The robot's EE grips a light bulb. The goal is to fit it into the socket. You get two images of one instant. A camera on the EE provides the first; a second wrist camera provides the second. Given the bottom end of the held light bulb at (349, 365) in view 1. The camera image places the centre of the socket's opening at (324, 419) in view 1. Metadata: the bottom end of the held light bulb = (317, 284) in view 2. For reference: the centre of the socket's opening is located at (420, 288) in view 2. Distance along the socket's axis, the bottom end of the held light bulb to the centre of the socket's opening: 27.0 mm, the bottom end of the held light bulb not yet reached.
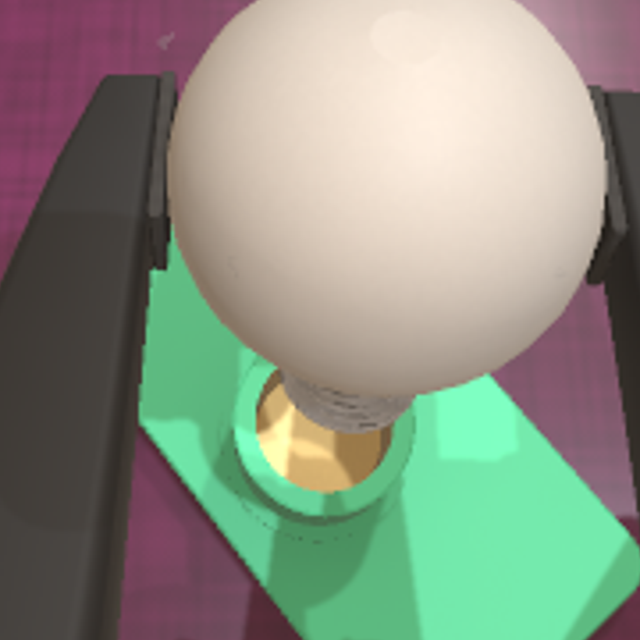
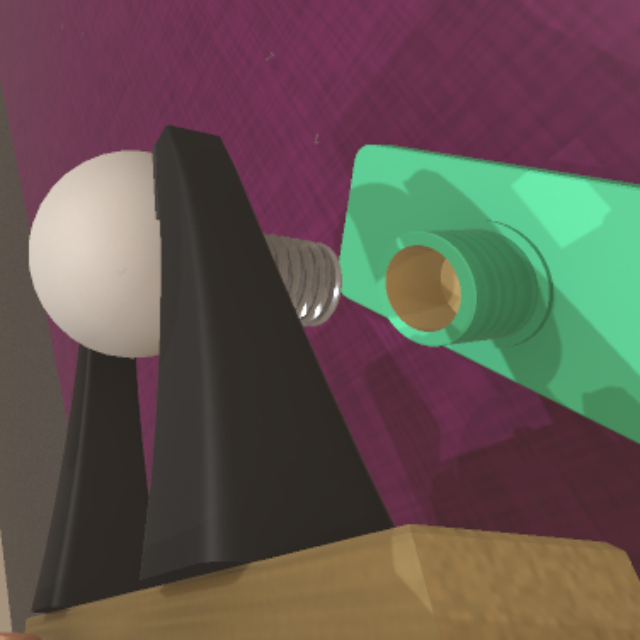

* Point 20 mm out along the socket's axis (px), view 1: (335, 393)
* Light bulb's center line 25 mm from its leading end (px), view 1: (368, 254)
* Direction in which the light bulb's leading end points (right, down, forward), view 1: [-0.01, 0.62, 0.78]
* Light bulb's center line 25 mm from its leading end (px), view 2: (200, 264)
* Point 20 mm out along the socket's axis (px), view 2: (346, 294)
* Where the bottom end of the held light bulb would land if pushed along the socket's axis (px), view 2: (419, 277)
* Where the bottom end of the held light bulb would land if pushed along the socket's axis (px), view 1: (333, 404)

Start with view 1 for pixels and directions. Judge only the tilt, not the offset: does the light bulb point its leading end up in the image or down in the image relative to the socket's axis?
Down

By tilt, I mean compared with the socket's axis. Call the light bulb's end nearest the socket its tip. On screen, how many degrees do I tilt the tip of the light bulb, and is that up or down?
14°, up

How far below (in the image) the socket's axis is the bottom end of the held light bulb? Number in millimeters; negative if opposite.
-2.0

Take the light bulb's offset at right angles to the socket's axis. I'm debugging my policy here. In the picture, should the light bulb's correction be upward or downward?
Downward
